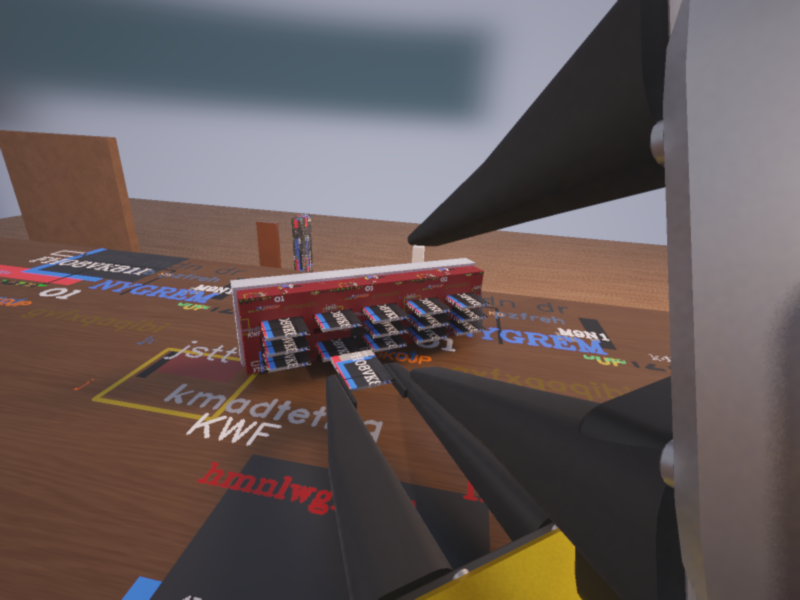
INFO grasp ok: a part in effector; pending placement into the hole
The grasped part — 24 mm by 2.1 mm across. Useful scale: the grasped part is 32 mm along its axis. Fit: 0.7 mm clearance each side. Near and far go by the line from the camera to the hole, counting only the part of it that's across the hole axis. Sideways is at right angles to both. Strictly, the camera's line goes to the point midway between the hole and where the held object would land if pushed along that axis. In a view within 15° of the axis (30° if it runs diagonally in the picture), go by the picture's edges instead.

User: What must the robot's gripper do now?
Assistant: It's lined up and straight, so guide it straight in.
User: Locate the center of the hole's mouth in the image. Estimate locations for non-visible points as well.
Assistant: (333, 328)
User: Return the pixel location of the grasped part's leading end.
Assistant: (351, 354)
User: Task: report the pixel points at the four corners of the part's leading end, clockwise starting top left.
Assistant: (330, 357), (370, 349), (370, 352), (330, 360)
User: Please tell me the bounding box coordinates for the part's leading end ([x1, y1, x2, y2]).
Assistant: [330, 349, 370, 360]
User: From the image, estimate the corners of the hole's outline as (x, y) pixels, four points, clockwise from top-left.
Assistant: (314, 329), (352, 323), (352, 328), (314, 334)
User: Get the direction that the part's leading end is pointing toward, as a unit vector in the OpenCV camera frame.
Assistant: [-0.43, -0.37, 0.82]
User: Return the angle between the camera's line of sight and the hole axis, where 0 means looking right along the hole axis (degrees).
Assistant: 31°
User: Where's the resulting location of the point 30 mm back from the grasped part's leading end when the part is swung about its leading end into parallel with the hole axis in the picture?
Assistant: (370, 383)
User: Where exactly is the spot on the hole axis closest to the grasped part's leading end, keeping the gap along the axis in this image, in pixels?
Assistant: (351, 354)
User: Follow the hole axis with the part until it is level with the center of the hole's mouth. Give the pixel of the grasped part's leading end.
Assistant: (333, 328)
